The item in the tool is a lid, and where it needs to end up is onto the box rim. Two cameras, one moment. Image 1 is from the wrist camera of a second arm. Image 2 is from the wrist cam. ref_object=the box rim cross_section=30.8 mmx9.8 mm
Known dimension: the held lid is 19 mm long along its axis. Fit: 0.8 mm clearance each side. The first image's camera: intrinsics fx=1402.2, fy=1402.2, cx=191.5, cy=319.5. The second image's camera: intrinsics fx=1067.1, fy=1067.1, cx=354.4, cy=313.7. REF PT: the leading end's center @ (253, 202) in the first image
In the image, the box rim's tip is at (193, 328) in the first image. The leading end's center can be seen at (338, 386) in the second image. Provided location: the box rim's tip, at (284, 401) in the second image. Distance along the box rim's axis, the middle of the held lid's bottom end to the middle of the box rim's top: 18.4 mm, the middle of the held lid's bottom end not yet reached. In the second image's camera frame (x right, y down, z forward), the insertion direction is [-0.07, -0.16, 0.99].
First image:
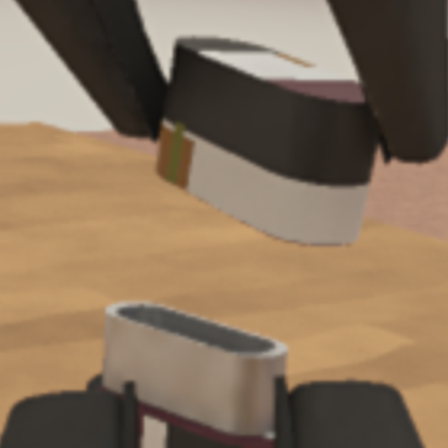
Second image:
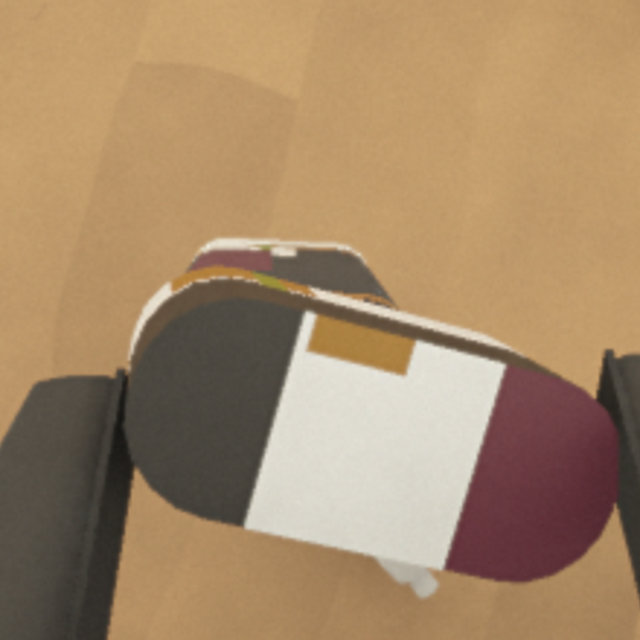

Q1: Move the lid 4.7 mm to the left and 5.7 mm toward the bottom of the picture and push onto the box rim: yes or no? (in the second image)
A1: No. Tilt the lid's rear end 7° to the left, pivoting on its leading end. Roll it 13° anticlockwise, as seen from its rear end. Then make that move, and guide it straight on.

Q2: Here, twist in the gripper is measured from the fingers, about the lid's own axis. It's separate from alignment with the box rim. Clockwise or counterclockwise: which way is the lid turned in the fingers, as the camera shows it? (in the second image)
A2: clockwise

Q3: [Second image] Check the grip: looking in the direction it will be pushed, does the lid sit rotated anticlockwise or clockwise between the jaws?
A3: It sits rotated clockwise between the jaws.

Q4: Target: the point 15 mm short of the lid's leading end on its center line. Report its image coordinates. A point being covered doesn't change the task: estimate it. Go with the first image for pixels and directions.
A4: (271, 98)

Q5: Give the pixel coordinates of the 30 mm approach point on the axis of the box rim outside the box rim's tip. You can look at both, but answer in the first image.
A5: (207, 119)

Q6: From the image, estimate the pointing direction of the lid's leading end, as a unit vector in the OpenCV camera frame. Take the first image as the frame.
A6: [-0.16, 0.92, 0.35]

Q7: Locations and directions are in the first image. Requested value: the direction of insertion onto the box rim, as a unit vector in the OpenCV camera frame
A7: [-0.06, 0.96, 0.29]

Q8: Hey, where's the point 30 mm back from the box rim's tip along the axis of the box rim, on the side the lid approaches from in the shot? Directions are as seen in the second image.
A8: (286, 491)

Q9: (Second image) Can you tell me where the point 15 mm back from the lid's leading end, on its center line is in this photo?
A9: (373, 431)

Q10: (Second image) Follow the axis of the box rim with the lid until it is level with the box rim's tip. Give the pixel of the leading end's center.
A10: (328, 347)

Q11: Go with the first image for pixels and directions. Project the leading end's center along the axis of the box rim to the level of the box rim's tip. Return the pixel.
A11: (243, 327)

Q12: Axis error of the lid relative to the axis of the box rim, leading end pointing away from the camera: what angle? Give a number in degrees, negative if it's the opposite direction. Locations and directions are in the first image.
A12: 4

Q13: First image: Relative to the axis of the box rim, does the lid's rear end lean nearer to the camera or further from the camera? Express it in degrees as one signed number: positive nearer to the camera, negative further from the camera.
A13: 4
